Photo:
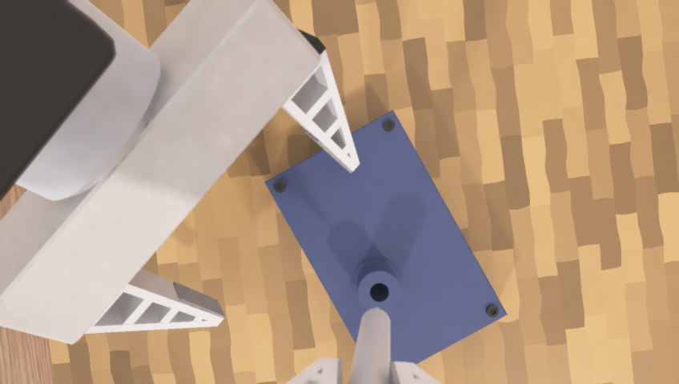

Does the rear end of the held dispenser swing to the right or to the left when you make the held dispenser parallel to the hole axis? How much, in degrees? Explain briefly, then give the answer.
Tip at (377, 308)
50 mm back along its center line: (372, 355)
If it were straight, that would be at (388, 358)
The difference has a component of 14.9 px to the left
At about 3.52 px/mm, that's 14.9 / 3.52 = 4.2 mm
Its rear end leans asin(4.2 / 50) = 5° that way, so its tip points to the right
So: right, 5°
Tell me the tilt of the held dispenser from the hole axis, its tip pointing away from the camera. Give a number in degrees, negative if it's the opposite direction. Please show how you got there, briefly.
If it were straight, the held dispenser would be seen about 16° from end-on
It's seen about 15° from end-on
Its rear end leans 16 - 15 = 1° nearer to the camera, so its tip points further from the camera
So: 1
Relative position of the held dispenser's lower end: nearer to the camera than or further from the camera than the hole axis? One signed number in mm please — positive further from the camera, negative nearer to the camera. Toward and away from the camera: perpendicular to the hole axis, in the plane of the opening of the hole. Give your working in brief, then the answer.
Tip at (377, 308), hole at (379, 292)
Gap along the axis ≈ 11.7 mm
Pushed straight in, it lands at (375, 300)
Its miss has a component of 6.9 px further from the camera
Scale that way ≈ 2.38 px/mm
Offset = 6.9 / 2.38 = 2.9 mm
So: 2.9
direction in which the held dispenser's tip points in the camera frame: [0.11, -0.02, 0.99]
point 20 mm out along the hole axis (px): (383, 305)
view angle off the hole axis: 15°
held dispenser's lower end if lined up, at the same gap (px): (381, 299)
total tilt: 5°
